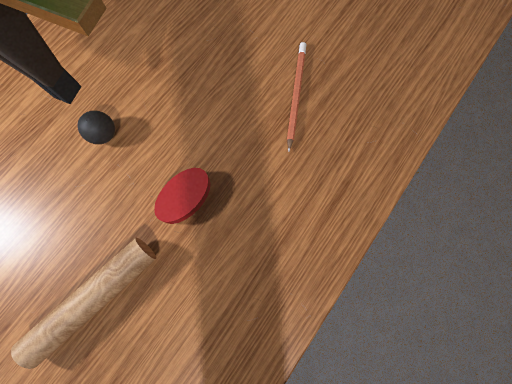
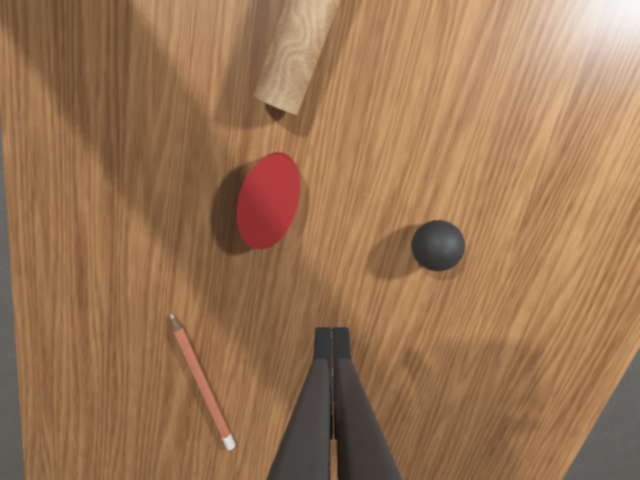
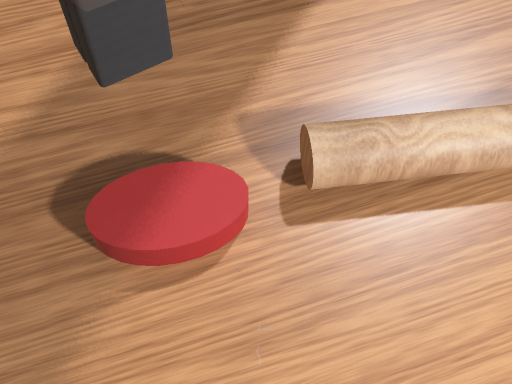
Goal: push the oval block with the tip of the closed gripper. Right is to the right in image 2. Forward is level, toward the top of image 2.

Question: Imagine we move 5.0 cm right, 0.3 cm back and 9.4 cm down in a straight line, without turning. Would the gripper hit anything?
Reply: No.
